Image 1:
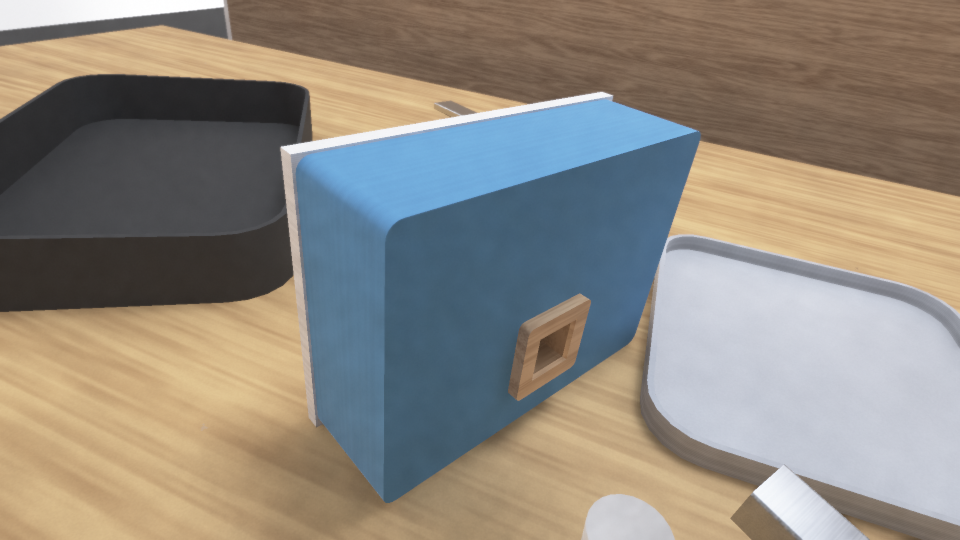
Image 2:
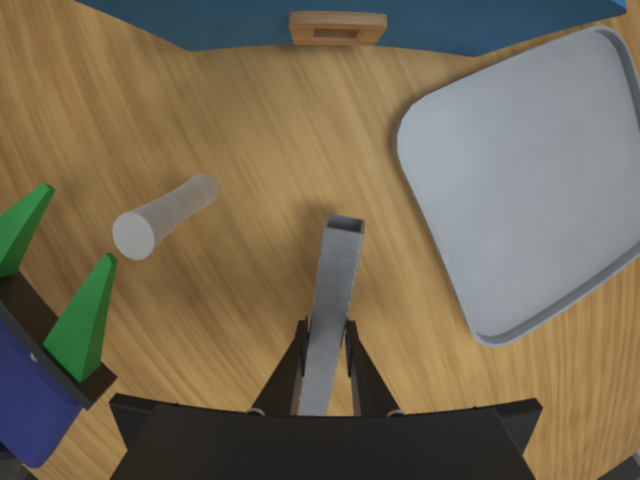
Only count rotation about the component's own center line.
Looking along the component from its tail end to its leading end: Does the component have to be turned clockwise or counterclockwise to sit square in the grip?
clockwise
